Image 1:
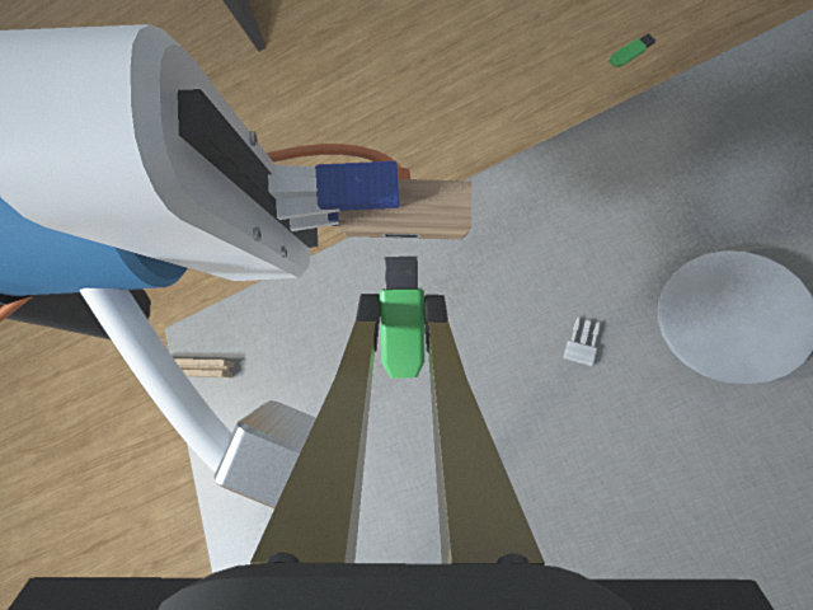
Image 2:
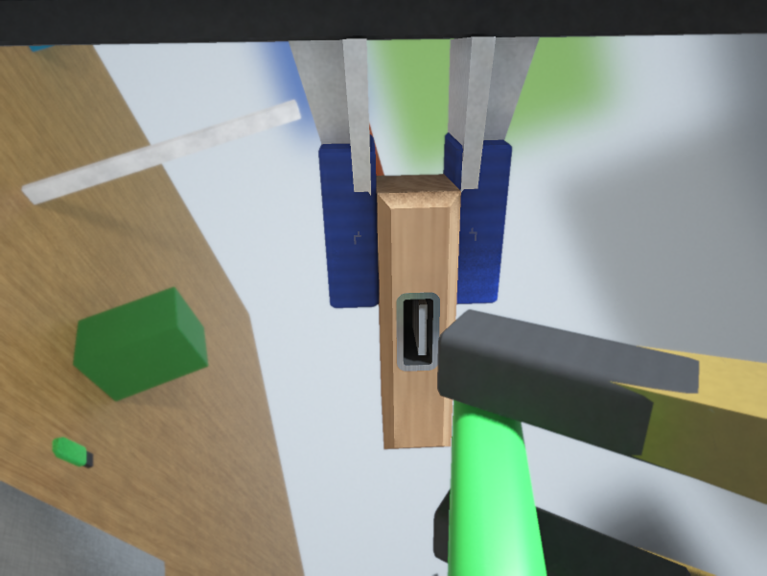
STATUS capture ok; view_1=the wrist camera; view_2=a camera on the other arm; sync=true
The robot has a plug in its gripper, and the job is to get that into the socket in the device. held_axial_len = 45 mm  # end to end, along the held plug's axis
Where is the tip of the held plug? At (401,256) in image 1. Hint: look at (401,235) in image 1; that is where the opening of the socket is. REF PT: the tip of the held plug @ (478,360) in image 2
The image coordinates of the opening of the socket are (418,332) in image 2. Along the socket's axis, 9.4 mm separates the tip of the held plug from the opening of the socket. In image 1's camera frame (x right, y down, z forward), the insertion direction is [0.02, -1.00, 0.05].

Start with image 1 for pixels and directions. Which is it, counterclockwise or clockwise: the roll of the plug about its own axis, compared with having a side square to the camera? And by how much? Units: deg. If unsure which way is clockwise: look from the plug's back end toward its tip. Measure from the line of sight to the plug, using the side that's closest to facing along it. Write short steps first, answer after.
Across its tip, its midline runs from (384,256) to (417,256)
Square to the camera, that would run from (384,256) to (417,256)
So it's rolled about 0°
Final answer: 0°
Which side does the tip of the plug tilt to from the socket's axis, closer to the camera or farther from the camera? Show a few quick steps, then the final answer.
If it were straight, the plug would be seen about 80° from end-on
It's seen about 91° from end-on
Its back end leans 91 - 80 = 11° farther from the camera, so its tip points closer to the camera
Final answer: closer
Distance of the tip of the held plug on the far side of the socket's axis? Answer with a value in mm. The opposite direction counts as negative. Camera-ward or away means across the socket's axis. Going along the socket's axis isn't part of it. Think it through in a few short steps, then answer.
Image 1: tip at (401,256), socket at (401,235)
Image 2: tip at (478,360), socket at (418,332)
Let g be the gap along the axis, d the offset away from image 1's camera, and s the offset to the right in image 1
s ≈ 0.1 mm
In image 1 it looks 7.5 mm out along the axis: 0.98 g + 0.21 d = 7.5
In image 2 it looks 8.1 mm across the axis (right is positive): -0.98 d - 0.21 s = 8.1
Solving: g = 9.4 mm, d = -8.3 mm
Final answer: -8.3
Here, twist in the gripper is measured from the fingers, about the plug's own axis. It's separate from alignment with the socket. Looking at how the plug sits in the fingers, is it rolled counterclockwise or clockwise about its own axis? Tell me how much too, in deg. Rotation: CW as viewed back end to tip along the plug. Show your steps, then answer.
Across its tip, its midline runs from (384,256) to (417,256)
Square in the fingers, that would run from (384,256) to (417,256)
So it's rolled about 0°
Final answer: 0°
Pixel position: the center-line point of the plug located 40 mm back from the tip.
(403,362)
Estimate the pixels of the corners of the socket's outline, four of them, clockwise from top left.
(384,233), (417,234), (417,237), (385,236)
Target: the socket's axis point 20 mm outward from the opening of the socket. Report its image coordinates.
(400,287)
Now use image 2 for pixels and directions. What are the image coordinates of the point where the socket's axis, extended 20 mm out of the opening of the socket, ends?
(433,402)
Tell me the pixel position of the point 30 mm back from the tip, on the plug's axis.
(487,531)
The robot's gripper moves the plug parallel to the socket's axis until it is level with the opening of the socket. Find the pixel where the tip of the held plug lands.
(466,331)
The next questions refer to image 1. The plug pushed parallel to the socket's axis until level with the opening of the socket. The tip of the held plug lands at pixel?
(401,230)
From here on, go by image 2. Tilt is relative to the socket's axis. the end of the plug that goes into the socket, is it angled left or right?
right
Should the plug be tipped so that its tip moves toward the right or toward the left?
Its tip should move toward the left.
